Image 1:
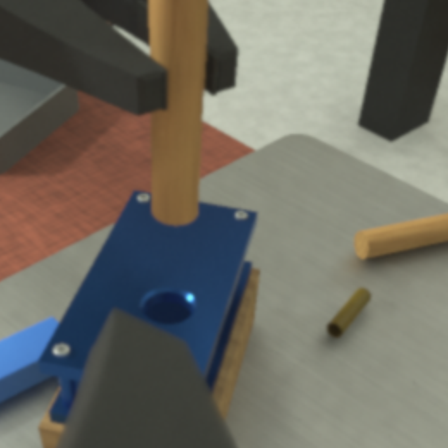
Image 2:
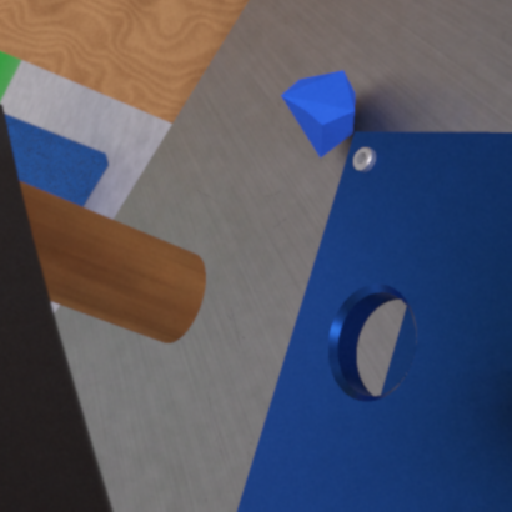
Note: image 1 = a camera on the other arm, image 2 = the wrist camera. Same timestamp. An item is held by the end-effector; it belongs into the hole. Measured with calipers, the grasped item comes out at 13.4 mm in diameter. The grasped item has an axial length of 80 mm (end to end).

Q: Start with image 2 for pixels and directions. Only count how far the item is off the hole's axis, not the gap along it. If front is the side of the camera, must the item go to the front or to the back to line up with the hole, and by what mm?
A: To the front, 2 mm.
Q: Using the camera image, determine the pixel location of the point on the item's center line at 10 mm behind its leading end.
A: (118, 273)
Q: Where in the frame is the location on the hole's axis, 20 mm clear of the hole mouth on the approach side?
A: (267, 305)
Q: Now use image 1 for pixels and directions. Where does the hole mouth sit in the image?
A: (168, 305)
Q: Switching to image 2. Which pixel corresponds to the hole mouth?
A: (369, 341)
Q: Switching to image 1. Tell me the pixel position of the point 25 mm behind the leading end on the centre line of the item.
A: (176, 130)
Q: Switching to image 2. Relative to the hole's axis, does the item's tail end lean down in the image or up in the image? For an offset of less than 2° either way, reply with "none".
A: up
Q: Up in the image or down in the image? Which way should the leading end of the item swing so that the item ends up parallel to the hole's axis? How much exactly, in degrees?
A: 2° up
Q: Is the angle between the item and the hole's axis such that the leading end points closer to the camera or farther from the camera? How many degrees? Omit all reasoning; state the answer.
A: 1° closer
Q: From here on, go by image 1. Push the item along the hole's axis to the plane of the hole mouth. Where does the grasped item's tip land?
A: (174, 300)
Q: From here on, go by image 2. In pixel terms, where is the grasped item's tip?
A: (178, 297)
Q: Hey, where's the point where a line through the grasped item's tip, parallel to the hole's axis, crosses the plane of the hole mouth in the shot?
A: (357, 357)
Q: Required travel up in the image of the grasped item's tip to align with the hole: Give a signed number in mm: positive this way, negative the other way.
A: 3
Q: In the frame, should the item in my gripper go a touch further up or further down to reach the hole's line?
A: up
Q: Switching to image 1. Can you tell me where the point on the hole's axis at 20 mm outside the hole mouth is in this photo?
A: (167, 254)
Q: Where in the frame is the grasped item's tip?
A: (175, 211)
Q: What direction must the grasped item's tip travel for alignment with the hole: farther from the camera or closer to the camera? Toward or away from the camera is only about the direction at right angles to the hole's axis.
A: closer
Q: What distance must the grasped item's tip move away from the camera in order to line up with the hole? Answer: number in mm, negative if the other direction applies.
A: -3
